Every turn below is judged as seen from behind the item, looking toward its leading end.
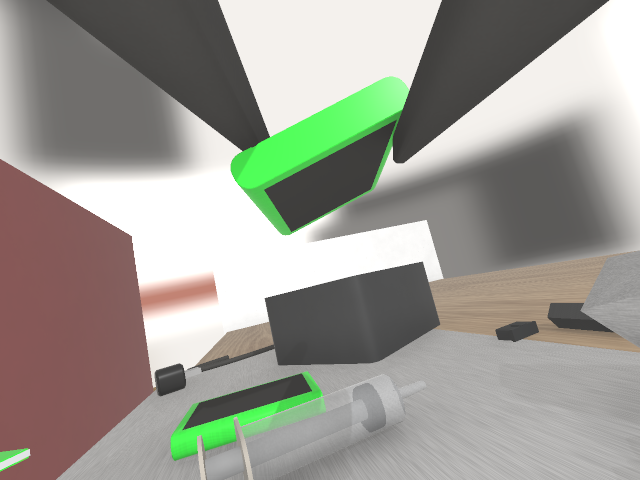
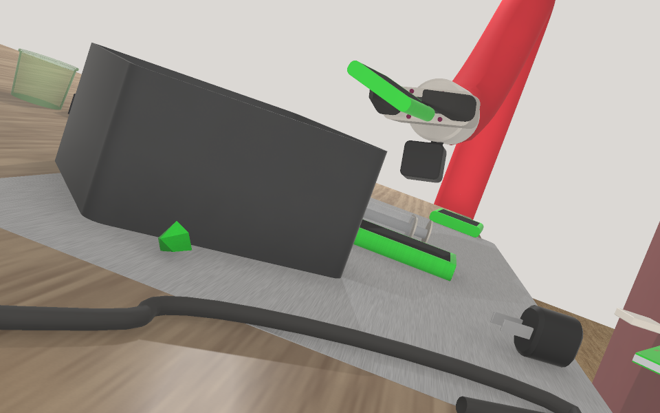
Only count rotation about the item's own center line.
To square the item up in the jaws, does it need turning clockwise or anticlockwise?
clockwise

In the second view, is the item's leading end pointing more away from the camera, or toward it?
toward

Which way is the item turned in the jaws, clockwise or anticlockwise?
anticlockwise
